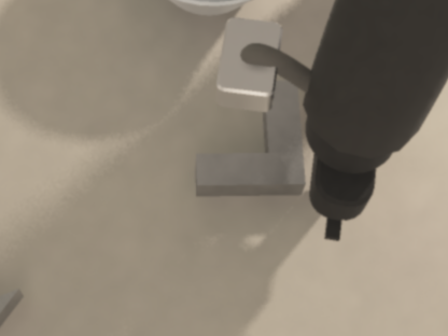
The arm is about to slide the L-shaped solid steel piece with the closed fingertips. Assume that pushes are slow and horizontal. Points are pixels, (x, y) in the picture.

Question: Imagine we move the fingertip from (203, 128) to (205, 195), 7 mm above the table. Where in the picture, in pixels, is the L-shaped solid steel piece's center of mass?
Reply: (263, 151)

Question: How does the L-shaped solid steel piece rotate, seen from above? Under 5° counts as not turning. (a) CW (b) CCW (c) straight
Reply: b
